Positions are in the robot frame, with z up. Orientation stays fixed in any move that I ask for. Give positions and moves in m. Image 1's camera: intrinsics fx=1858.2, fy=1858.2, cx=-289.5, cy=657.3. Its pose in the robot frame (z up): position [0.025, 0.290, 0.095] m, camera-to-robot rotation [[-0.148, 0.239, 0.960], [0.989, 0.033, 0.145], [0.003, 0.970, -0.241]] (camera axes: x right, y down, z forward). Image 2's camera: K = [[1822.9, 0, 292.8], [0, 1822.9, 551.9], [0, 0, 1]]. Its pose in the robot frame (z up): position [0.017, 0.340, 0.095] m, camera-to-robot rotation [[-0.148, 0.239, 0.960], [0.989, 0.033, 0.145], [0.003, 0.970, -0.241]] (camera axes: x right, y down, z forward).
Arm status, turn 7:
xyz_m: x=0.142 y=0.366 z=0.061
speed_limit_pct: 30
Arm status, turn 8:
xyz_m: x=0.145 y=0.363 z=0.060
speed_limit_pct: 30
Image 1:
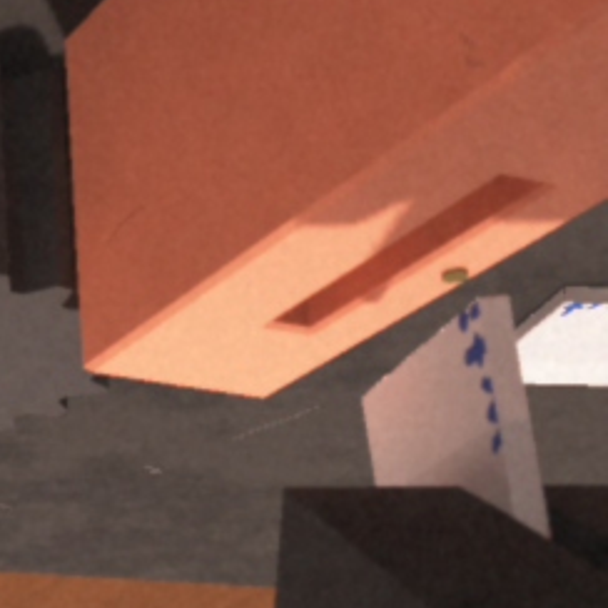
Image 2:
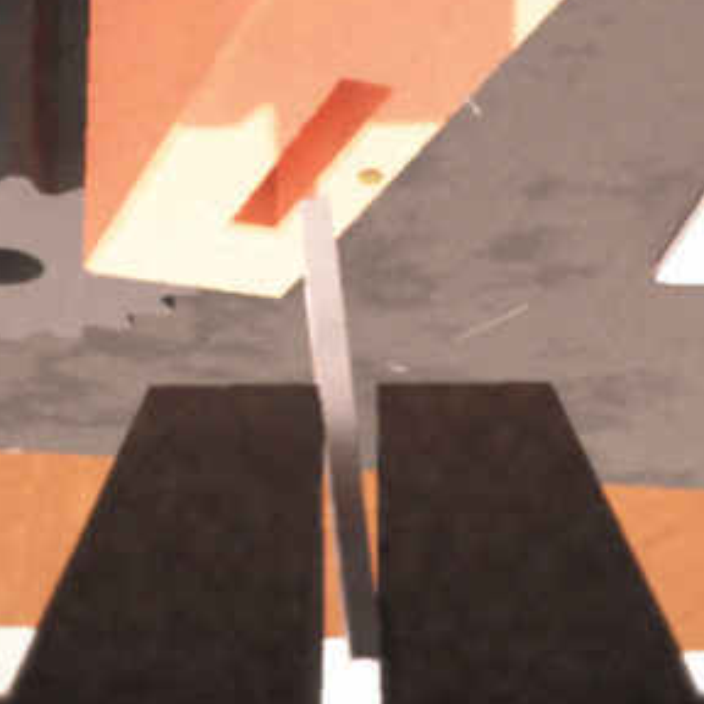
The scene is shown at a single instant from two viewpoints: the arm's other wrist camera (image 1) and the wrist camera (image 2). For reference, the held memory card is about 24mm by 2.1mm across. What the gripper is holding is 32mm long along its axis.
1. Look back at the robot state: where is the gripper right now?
x=0.145 y=0.363 z=0.060
